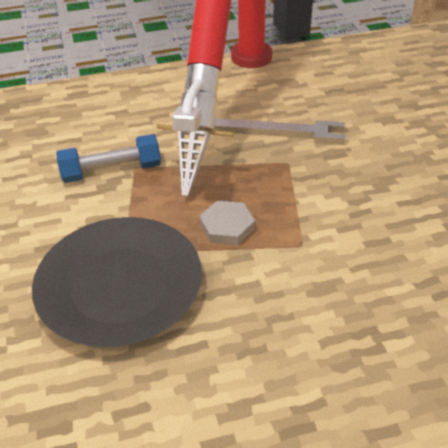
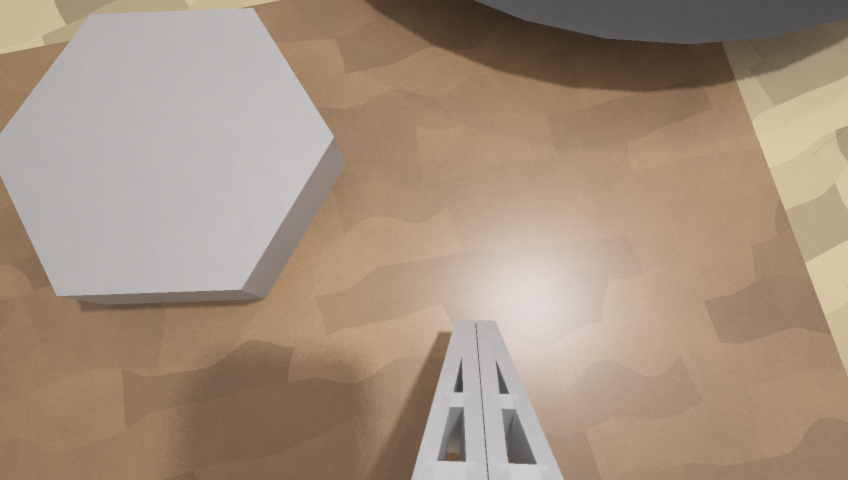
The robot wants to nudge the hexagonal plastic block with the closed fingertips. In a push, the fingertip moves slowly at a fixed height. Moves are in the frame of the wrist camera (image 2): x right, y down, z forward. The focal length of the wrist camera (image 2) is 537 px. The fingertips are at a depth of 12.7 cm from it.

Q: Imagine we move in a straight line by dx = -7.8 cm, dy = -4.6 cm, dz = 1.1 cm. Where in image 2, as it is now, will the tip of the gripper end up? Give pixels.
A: (169, 149)

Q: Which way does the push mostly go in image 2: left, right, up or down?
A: left

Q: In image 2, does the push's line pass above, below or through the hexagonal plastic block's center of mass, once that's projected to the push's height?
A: Through it

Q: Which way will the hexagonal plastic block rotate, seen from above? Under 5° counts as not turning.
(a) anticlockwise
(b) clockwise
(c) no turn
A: c
